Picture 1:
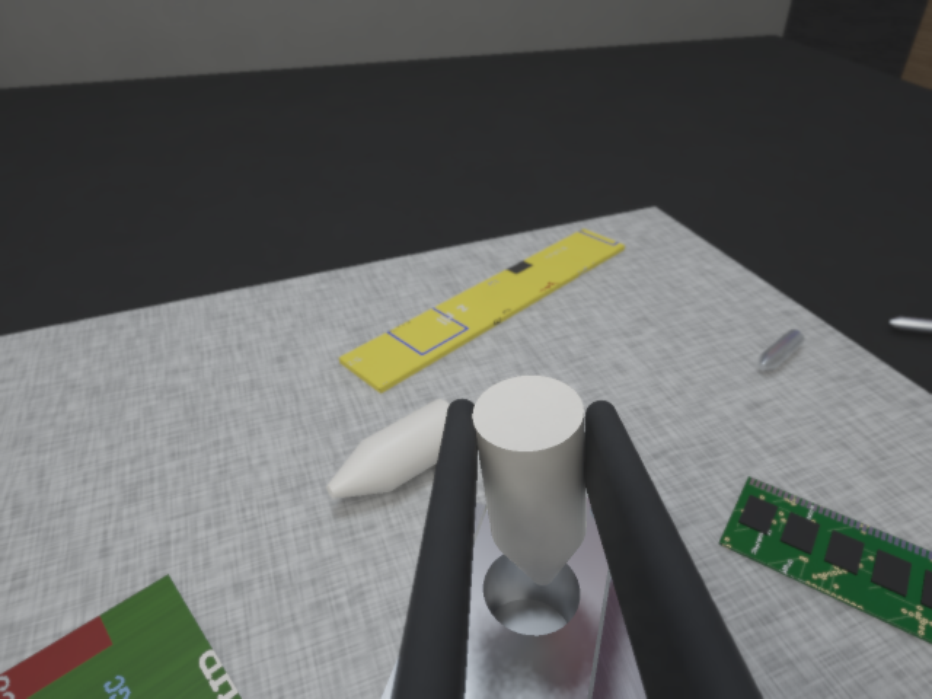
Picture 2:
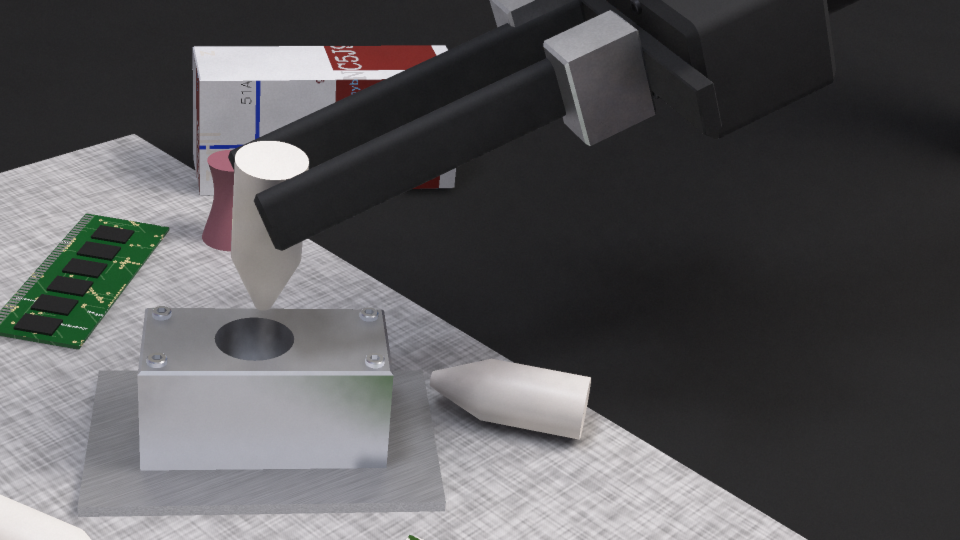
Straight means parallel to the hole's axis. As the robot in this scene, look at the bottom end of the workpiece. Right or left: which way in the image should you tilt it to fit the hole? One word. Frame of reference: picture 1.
left
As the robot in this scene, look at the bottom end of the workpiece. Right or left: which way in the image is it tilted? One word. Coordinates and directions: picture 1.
right
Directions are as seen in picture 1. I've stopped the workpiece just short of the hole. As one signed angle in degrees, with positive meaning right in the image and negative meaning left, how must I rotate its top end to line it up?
6°
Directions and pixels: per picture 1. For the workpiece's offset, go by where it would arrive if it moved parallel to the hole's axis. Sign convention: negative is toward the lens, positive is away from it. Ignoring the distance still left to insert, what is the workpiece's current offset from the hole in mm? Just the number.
-2.9
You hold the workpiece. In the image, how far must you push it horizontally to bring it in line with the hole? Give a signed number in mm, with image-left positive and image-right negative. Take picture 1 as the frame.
+2.5 mm
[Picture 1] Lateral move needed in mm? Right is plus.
-2.5 mm
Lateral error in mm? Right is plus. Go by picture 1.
2.5 mm
